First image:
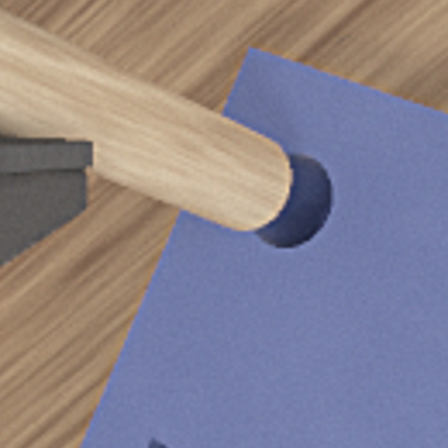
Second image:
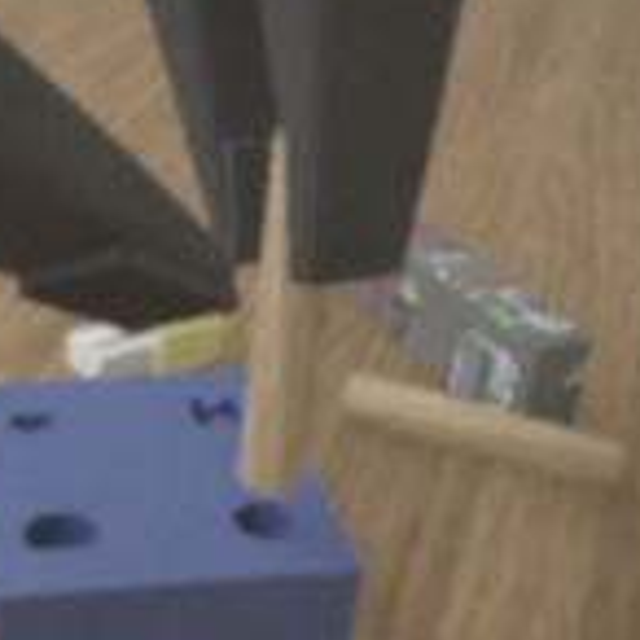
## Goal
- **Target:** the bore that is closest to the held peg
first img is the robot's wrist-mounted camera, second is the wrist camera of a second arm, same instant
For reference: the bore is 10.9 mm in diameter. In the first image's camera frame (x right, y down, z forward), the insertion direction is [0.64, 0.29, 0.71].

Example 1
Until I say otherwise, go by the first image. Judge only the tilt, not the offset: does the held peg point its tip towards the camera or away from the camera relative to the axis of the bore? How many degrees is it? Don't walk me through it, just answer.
away, 0.1°
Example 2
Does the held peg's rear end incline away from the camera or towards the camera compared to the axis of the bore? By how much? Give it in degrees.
towards, 0.1°
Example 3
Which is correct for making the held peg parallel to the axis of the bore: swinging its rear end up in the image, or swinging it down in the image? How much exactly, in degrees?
0.0°
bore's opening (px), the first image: (288,200)
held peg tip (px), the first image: (247,182)
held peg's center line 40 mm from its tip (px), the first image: (19,81)
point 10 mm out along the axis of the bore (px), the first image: (241,179)
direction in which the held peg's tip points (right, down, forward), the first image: [0.64, 0.29, 0.71]
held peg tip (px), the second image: (271,477)
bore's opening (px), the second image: (265,520)
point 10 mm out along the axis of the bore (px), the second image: (271,470)
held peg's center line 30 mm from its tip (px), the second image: (291,315)
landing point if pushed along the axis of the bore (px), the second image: (265,520)
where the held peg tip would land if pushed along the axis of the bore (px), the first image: (287,200)
